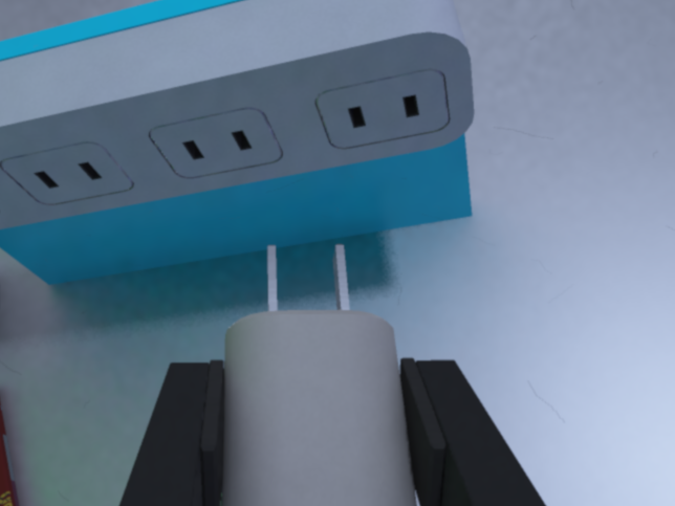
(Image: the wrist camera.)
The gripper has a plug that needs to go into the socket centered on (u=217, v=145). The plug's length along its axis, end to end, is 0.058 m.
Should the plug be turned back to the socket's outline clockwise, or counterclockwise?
counterclockwise
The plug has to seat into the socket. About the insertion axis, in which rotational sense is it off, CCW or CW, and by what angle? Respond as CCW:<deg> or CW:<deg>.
CW:16
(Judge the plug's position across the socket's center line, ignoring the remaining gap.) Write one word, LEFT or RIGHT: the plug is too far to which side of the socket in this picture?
RIGHT
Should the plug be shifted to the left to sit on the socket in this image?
Yes
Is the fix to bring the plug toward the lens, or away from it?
Away from the lens, 18 mm.
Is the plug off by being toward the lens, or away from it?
Toward the lens, 18 mm.
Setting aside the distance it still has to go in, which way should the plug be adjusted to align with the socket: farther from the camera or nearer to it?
Farther
